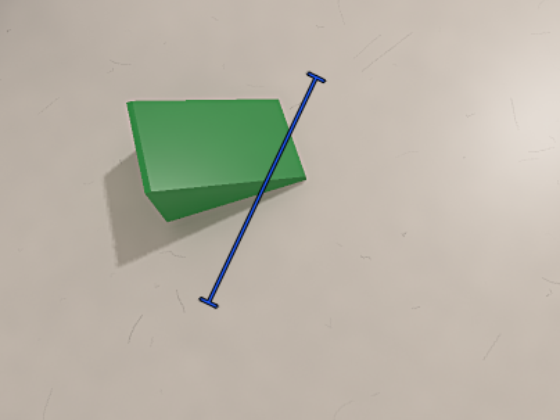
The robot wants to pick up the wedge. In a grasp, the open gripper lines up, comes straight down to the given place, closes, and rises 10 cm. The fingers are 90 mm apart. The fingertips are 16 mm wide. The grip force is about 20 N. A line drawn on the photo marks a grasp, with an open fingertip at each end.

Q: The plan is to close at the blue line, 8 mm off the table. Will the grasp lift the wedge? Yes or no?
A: No
